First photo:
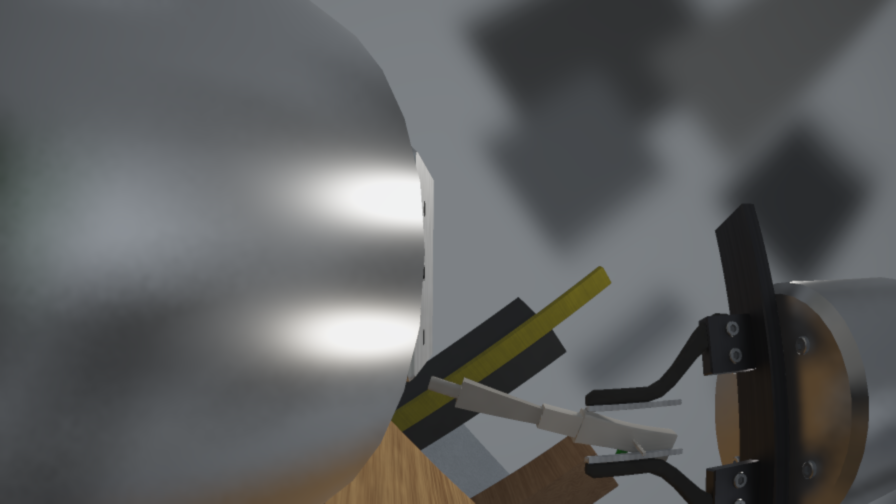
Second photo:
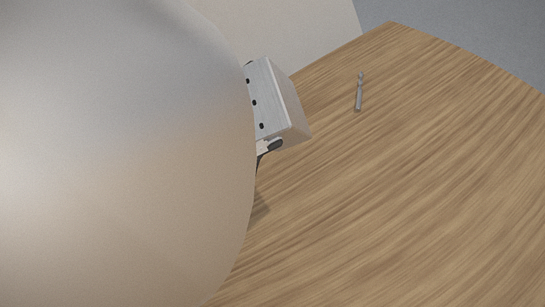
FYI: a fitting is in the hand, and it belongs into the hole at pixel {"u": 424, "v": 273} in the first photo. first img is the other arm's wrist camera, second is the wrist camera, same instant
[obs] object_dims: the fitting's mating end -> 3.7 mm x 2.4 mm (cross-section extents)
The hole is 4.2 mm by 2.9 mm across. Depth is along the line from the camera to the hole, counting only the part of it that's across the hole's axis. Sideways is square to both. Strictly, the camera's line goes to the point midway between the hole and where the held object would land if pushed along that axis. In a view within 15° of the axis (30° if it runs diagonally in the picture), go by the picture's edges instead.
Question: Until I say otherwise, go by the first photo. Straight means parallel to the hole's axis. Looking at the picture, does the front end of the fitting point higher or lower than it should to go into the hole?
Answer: higher

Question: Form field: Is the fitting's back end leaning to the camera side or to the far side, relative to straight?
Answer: The back end leans 4° to the far side.

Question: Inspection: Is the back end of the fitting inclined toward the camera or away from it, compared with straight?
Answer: The back end is inclined 4° away from the camera.

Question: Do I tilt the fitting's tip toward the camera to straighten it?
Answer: No.

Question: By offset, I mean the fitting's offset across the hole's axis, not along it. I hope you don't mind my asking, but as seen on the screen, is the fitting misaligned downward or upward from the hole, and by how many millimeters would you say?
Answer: Downward, 28 mm

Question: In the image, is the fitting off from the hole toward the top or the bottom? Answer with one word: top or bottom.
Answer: bottom
